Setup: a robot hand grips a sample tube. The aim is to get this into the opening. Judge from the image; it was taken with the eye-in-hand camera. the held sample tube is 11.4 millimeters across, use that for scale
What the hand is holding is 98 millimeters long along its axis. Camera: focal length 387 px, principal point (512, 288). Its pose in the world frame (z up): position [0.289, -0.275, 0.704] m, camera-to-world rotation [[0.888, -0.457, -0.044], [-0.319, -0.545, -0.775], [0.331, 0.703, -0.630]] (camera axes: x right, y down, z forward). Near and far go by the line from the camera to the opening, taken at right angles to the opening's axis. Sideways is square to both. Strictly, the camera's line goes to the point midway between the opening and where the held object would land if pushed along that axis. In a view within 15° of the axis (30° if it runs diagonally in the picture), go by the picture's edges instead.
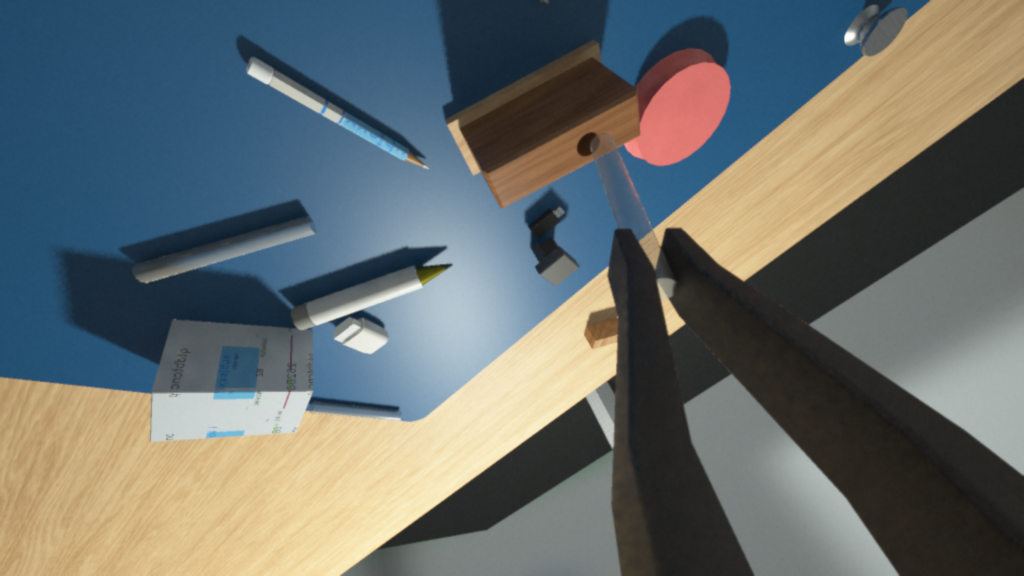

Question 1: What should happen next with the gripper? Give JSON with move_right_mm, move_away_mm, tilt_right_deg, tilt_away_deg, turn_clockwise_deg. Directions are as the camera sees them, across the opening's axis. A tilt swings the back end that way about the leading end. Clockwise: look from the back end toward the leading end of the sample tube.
{"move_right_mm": -4.7, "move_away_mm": 4.6, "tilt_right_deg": 11, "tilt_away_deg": 14, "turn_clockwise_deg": 0}

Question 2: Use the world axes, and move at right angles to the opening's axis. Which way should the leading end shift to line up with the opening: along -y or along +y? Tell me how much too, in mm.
-y, 6.2 mm

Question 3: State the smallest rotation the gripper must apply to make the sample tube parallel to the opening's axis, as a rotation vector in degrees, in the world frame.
[7, 16, 0]

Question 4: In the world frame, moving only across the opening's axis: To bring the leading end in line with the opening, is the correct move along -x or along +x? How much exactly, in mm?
-x, 2.2 mm

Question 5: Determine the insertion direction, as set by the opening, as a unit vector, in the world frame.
[0.00, 0.00, -1.00]
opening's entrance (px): (588, 144)
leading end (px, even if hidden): (601, 143)
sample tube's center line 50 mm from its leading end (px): (624, 202)
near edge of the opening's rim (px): (581, 137)
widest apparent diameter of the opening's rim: 28 px
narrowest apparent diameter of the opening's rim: 19 px
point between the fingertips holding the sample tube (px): (643, 253)
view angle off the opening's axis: 40°
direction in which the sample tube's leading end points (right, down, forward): [-0.03, -0.73, 0.68]
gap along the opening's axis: 12.1 mm
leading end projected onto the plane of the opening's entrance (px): (590, 132)
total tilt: 18°
